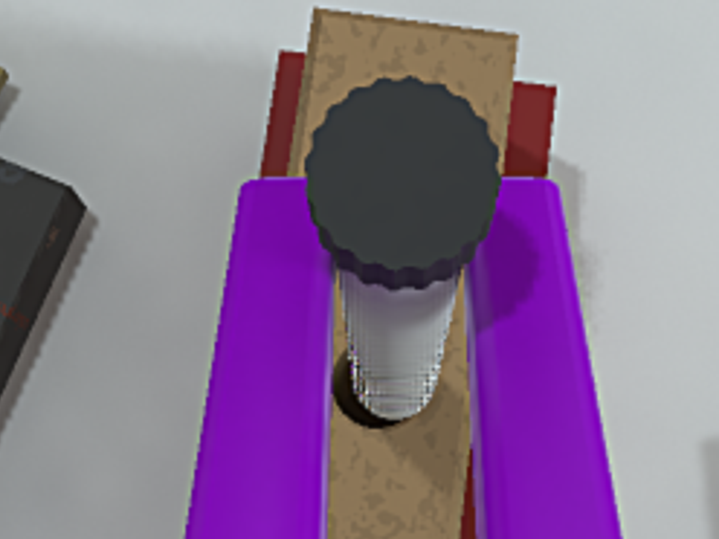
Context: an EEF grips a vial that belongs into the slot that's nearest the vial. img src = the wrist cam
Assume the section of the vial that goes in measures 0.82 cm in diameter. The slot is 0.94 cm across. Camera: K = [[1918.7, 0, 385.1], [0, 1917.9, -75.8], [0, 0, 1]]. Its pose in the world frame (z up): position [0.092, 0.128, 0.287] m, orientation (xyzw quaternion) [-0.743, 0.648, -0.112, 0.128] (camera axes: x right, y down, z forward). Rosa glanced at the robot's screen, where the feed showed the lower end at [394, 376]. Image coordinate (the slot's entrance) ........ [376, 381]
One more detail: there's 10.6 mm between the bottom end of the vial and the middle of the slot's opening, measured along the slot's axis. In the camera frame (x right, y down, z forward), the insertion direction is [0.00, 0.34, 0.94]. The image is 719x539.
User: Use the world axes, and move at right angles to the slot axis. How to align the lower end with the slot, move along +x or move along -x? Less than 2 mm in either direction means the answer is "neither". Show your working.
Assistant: Move right ≈ -1.8 mm, along [0.14, -0.99, 0.00]
Move down in the image ≈ -0.7 mm, along [-0.99, -0.14, 0.00]
x: -1.8 × 0.14 + -0.7 × -0.99 = 0.4 mm
Answer: neither

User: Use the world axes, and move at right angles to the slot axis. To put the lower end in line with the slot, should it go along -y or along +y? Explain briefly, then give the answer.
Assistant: Move right ≈ -1.8 mm, along [0.14, -0.99, 0.00]
Move down in the image ≈ -0.7 mm, along [-0.99, -0.14, 0.00]
y: -1.8 × -0.99 + -0.7 × -0.14 = 1.9 mm
Answer: +y

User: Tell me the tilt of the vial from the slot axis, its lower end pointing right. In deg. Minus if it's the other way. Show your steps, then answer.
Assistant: Lower end at [394, 376]
50 mm back along its center line: [397, 300]
If it were straight, that would be at [397, 300]
The difference has a component of 0.0 px left
At about 13.57 px/mm, that's 0.0 / 13.57 = 0.0 mm
Its tail end leans asin(0.0 / 50) = 0° that way
Answer: 0

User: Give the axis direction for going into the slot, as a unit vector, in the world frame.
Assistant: [0.00, 0.00, -1.00]

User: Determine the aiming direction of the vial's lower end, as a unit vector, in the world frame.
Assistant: [0.00, 0.00, -1.00]
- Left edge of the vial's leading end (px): [357, 376]
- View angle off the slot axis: 6 degrees
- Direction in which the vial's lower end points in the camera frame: [0.00, 0.34, 0.94]
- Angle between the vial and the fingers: 51 degrees
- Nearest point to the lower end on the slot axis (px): [375, 370]
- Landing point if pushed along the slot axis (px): [394, 388]
